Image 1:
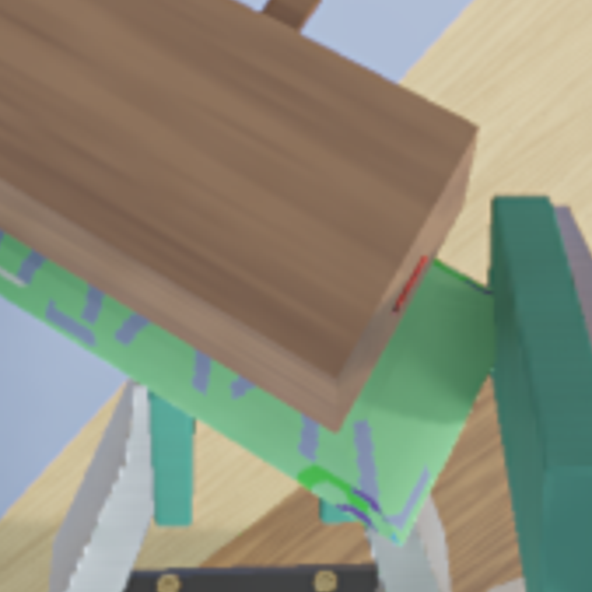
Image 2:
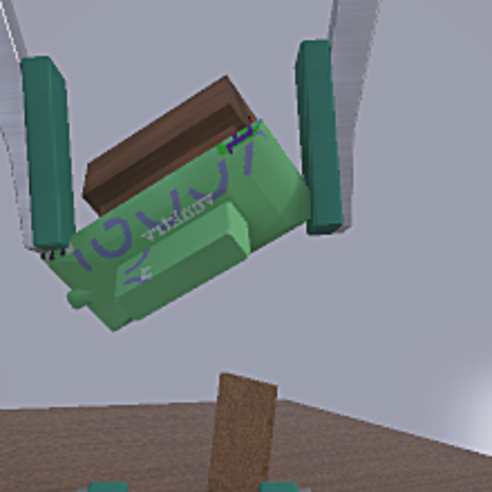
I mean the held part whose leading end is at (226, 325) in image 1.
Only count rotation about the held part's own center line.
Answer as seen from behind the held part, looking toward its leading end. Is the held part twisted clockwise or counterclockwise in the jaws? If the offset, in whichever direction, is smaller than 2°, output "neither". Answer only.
Clockwise
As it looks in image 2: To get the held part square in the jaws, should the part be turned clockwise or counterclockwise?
Clockwise
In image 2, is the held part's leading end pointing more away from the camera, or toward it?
Toward
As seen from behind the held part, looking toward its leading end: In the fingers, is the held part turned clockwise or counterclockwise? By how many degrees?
Clockwise, 30°
